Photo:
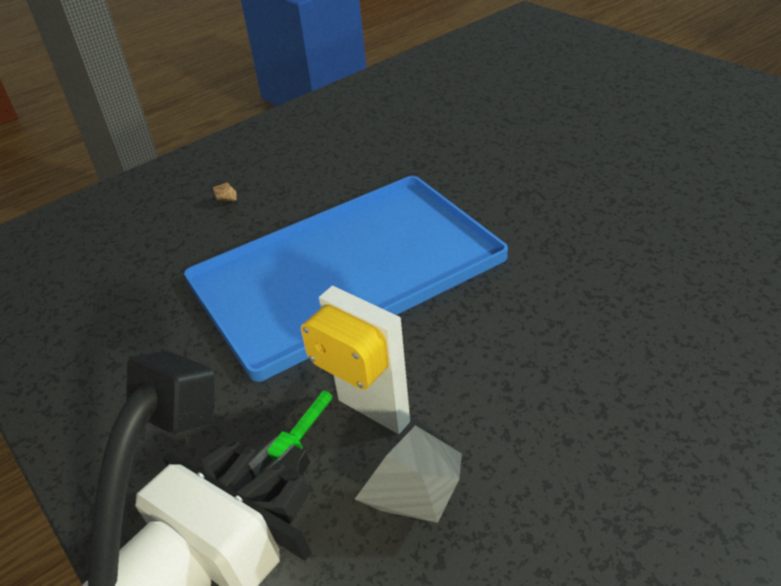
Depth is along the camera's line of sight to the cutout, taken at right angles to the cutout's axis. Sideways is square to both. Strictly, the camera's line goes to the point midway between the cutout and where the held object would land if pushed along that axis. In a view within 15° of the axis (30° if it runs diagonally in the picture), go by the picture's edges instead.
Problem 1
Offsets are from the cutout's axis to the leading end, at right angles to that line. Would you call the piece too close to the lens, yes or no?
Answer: No
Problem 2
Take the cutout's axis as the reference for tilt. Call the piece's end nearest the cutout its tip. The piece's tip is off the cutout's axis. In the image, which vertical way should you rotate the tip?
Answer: Down
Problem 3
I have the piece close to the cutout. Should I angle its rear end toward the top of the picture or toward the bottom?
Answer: Top
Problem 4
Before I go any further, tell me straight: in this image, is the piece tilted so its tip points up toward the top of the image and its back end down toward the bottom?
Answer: Yes
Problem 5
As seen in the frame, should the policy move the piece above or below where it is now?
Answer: Above
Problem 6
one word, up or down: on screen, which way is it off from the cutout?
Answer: down
